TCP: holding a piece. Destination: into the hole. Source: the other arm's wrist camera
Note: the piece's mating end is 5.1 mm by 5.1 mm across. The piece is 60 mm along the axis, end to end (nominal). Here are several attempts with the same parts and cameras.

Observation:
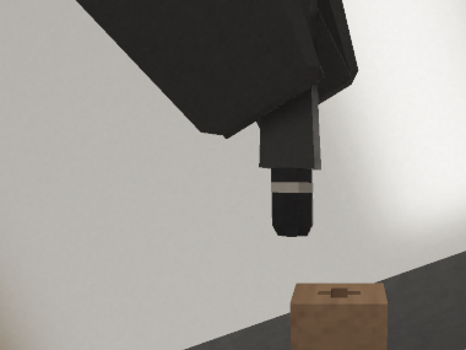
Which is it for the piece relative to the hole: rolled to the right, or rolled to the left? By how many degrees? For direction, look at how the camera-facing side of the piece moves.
2 degrees left

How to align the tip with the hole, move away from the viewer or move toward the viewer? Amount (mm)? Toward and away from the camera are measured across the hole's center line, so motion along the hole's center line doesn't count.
0 mm

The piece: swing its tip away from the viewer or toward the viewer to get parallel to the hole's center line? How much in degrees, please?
5 degrees away
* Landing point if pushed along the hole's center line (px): x=294, y=293

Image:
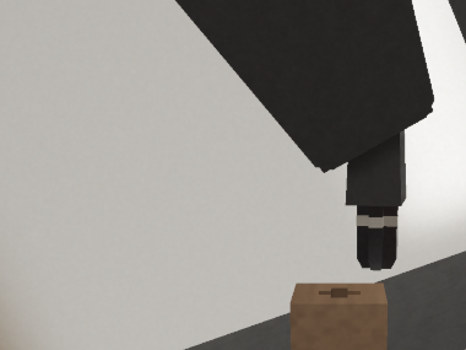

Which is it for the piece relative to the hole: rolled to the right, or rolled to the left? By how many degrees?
8 degrees left

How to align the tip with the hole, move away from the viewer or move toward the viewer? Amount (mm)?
2 mm away

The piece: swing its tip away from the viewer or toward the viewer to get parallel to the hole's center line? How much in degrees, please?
0 degrees
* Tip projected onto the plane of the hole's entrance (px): x=376, y=297

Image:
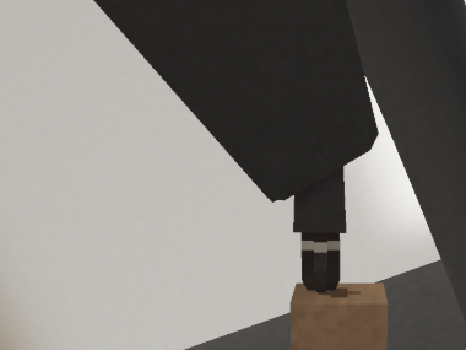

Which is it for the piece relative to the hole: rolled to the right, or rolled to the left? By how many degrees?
1 degree right

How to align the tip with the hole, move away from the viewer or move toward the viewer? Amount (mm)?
2 mm toward

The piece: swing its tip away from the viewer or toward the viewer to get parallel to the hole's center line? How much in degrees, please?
0 degrees
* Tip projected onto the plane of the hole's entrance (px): x=321, y=290

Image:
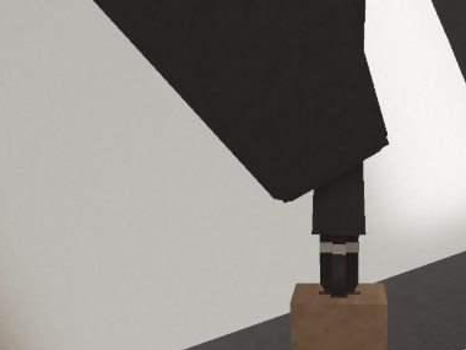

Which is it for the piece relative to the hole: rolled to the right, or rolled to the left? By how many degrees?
0 degrees

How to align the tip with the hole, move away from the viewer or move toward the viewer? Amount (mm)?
0 mm

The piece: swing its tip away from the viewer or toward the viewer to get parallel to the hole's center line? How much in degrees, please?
0 degrees
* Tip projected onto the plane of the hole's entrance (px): x=339, y=292

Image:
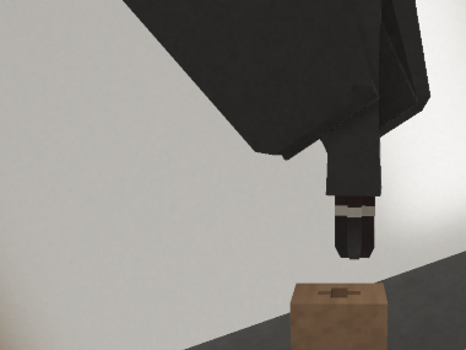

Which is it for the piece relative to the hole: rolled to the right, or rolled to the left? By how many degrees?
3 degrees left

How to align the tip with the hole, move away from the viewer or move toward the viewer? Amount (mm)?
0 mm

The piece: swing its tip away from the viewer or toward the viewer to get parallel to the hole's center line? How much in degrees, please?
0 degrees
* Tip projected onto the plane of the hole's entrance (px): x=354, y=293

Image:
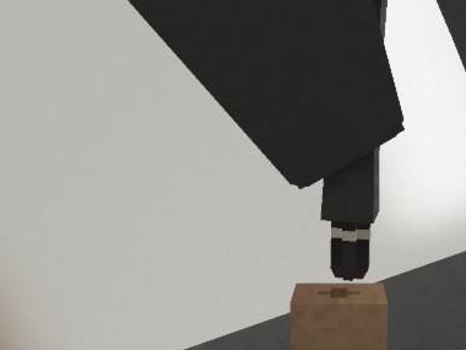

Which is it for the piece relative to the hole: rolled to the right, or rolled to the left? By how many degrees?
6 degrees left

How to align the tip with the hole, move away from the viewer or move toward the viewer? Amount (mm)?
2 mm toward

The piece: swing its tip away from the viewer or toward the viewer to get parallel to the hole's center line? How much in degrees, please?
2 degrees toward
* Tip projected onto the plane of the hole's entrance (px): x=349, y=290

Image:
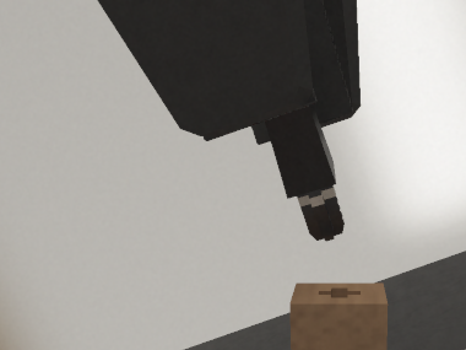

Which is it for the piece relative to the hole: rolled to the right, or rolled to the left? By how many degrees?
1 degree right

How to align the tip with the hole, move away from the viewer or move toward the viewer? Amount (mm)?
8 mm toward

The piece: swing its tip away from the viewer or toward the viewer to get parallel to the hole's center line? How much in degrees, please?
12 degrees toward
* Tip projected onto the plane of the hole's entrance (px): x=330, y=279

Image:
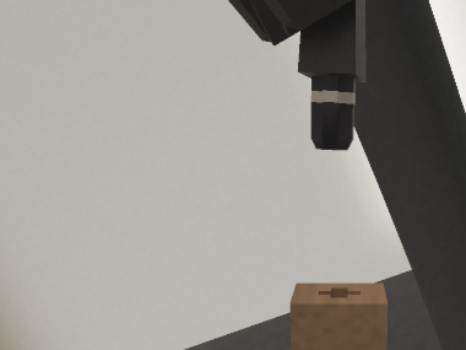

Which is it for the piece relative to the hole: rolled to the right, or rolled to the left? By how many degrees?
8 degrees left

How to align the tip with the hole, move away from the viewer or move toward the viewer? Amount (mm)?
1 mm away

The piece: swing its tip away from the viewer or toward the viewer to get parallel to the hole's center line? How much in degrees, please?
2 degrees away
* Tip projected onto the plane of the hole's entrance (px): x=332, y=294
